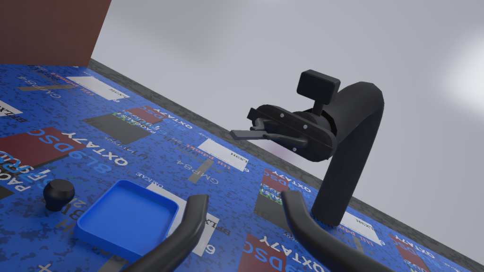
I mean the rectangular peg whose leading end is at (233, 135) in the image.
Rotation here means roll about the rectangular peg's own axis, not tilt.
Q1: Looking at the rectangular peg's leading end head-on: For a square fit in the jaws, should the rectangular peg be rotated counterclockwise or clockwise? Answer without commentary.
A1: counterclockwise
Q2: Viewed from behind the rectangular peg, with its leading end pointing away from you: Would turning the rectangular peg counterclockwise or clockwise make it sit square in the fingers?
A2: clockwise
